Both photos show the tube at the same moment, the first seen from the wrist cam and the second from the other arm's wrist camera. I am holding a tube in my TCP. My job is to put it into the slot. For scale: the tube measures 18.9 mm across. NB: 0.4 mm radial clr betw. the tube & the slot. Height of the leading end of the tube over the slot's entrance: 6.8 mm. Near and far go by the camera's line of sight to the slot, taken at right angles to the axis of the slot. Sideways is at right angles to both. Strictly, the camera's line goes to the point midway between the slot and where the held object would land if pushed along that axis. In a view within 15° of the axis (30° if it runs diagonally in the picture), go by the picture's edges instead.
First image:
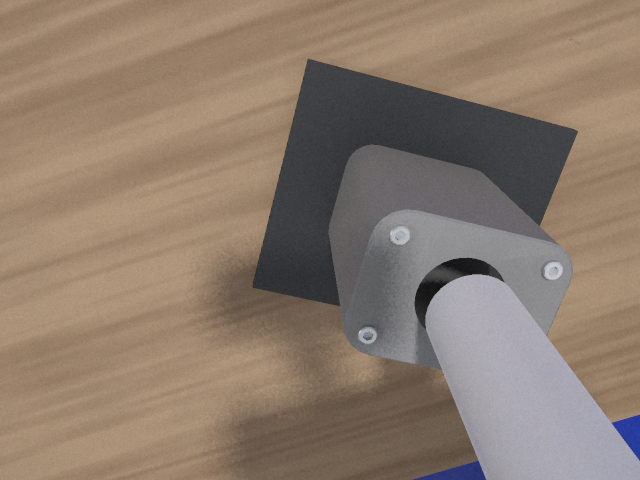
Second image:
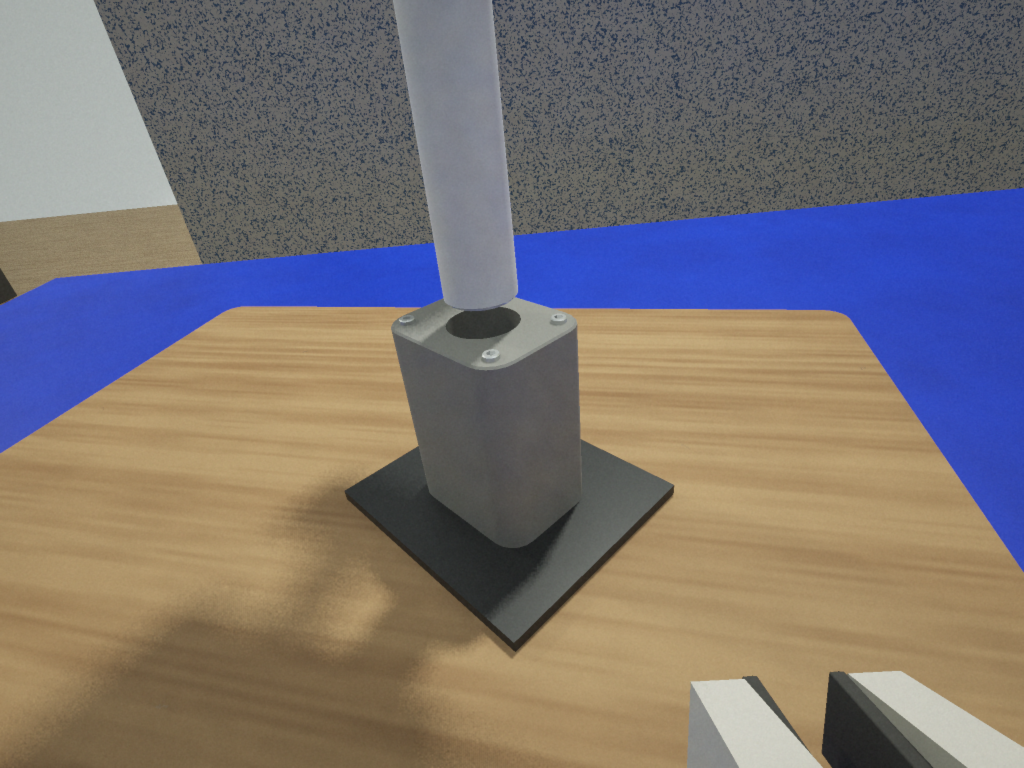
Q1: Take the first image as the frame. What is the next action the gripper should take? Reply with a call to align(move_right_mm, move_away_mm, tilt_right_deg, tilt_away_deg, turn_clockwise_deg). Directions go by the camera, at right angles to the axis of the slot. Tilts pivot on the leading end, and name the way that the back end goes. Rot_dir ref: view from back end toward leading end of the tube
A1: align(-0.4, -0.1, 0, 0, 0)
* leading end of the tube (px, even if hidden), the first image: (471, 315)
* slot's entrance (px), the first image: (460, 300)
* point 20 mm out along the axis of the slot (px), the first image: (488, 350)
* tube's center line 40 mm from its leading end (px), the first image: (545, 448)
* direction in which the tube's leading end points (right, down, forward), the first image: [-0.04, -0.36, 0.93]
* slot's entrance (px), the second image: (483, 321)
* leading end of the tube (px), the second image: (481, 297)
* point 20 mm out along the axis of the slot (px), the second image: (473, 246)
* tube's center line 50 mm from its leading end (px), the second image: (451, 68)
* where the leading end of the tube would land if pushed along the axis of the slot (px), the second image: (484, 321)
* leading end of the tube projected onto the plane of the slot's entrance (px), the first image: (462, 300)
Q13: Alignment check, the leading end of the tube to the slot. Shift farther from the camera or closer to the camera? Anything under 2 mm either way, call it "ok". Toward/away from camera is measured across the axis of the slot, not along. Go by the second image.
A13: ok
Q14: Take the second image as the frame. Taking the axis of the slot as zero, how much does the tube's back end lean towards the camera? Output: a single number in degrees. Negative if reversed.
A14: 0
